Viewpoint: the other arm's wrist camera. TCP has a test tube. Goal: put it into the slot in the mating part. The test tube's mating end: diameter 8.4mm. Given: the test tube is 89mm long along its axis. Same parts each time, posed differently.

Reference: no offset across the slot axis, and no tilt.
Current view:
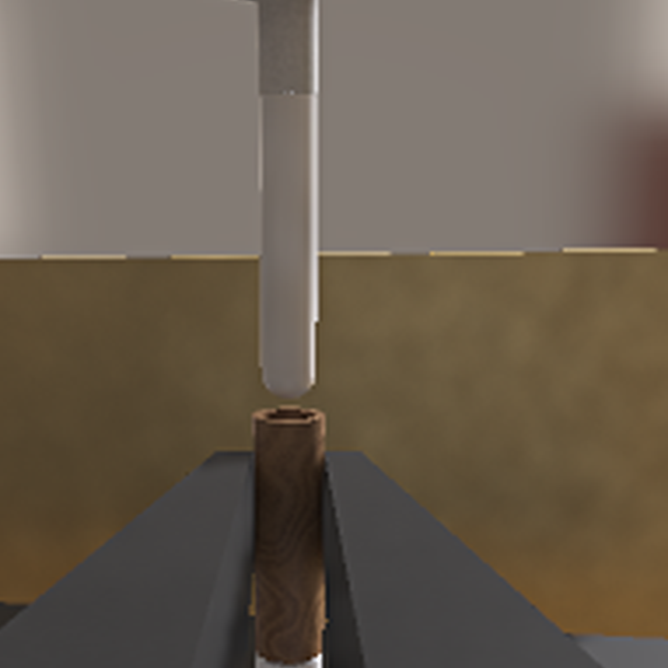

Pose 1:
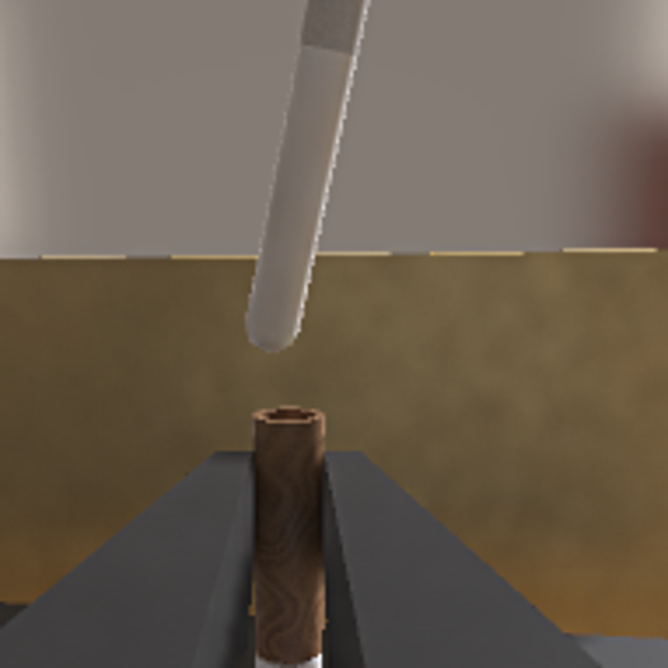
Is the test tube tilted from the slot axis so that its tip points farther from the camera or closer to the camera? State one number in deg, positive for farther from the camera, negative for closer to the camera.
5
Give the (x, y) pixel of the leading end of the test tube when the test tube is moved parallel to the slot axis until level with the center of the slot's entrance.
(267, 410)

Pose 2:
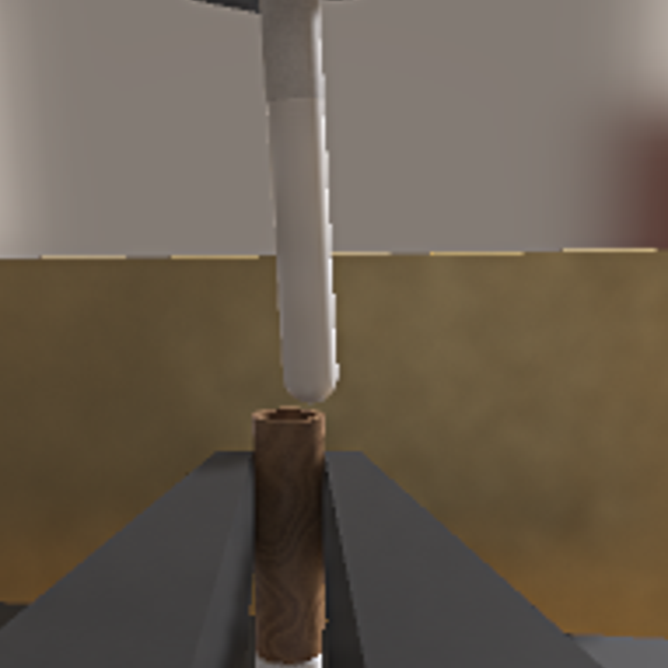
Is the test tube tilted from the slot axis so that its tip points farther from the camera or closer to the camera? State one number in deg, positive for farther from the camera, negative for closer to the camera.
-3
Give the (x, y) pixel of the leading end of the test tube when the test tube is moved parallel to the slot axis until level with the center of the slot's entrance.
(311, 415)

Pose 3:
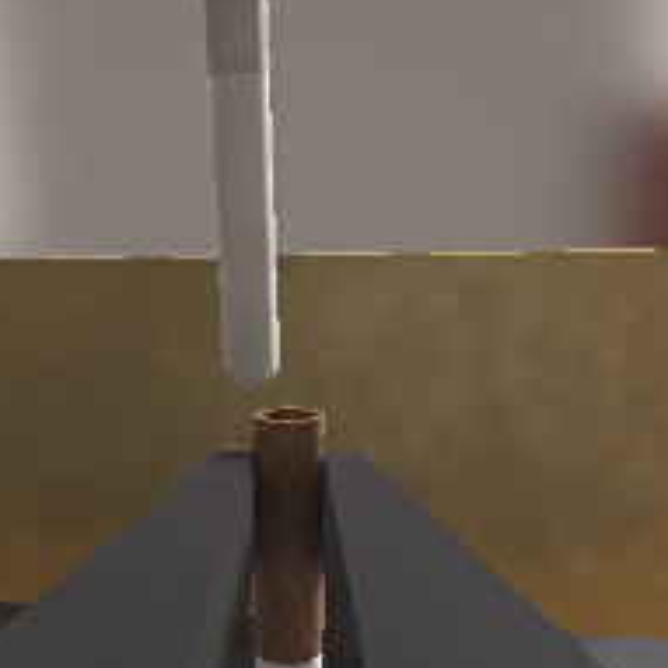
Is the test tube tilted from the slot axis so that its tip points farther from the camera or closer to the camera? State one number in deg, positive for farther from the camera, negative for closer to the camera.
2
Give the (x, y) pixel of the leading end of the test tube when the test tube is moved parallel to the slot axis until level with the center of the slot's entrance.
(252, 418)

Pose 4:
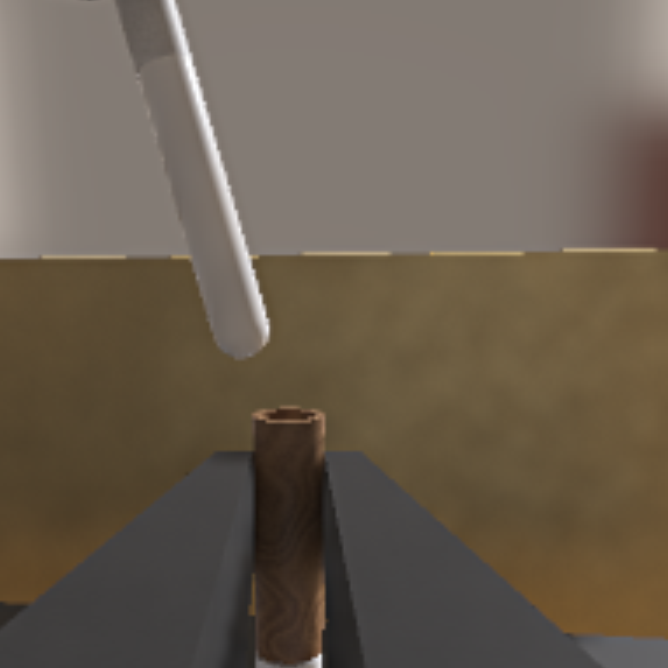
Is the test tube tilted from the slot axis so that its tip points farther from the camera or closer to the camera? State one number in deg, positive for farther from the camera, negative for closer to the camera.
-15
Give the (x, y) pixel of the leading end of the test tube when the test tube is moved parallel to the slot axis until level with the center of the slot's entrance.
(249, 422)

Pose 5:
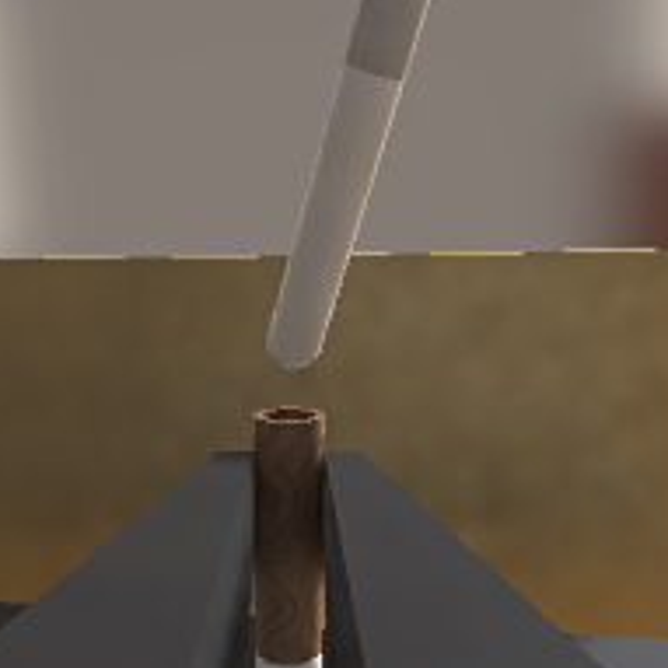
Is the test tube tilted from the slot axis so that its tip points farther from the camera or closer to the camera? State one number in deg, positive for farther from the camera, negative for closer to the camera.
15
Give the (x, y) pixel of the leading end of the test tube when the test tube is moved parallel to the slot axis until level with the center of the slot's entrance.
(287, 414)

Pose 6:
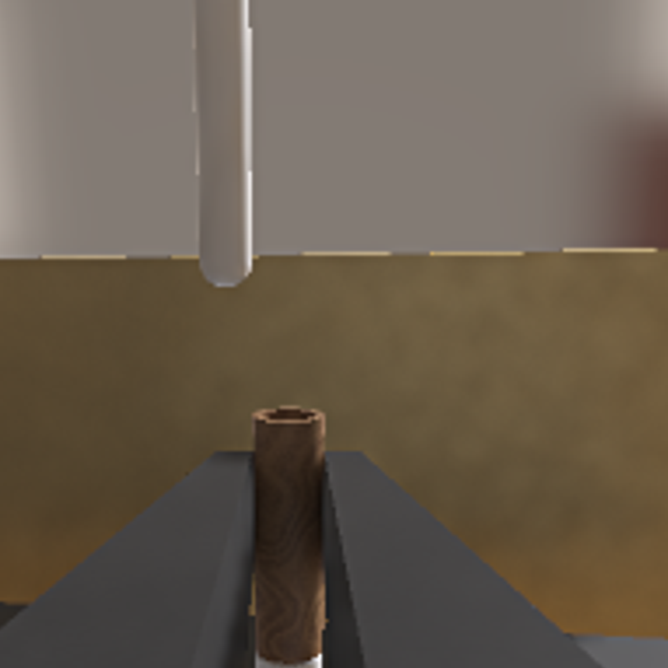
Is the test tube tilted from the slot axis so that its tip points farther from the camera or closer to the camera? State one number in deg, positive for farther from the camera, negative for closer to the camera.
0
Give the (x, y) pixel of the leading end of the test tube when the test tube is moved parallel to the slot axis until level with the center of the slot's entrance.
(228, 405)

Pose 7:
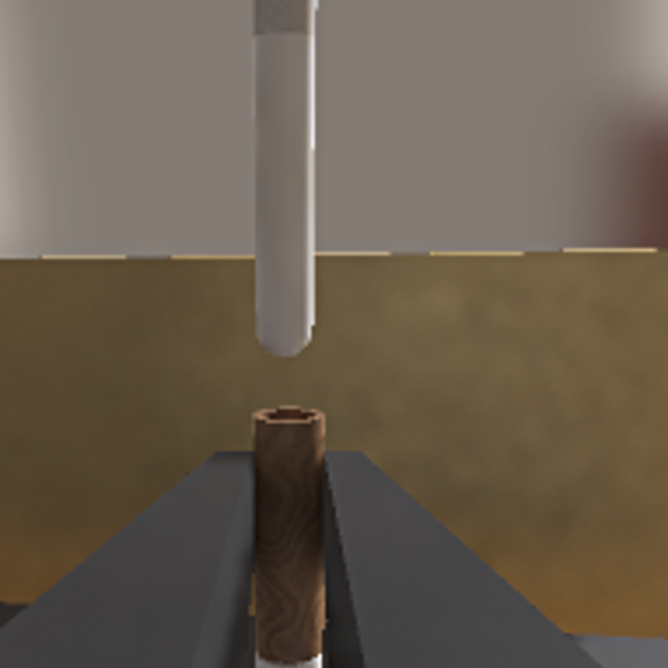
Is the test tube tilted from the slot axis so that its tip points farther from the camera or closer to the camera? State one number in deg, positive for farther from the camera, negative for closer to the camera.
3
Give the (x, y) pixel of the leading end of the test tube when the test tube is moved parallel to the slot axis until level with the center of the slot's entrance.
(284, 418)
